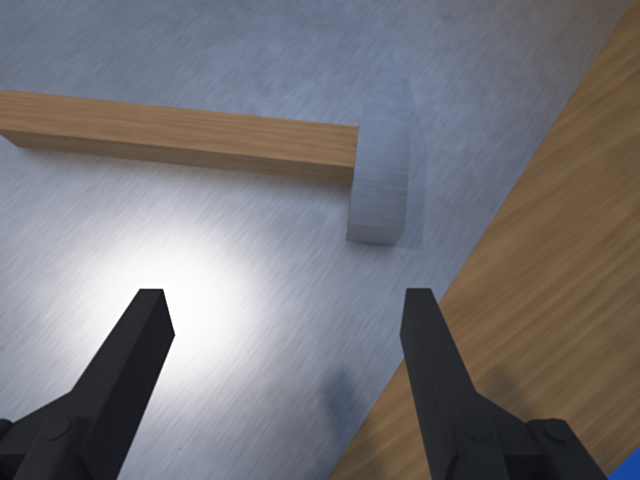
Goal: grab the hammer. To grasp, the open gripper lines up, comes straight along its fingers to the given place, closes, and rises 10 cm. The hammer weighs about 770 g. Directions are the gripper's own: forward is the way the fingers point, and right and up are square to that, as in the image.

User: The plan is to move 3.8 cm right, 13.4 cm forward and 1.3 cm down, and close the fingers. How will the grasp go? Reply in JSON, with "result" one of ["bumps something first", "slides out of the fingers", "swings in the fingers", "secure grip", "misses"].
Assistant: {"result": "secure grip"}

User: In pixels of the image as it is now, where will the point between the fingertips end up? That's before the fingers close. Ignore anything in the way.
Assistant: (367, 172)

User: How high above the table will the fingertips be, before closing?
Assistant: 2.2 cm
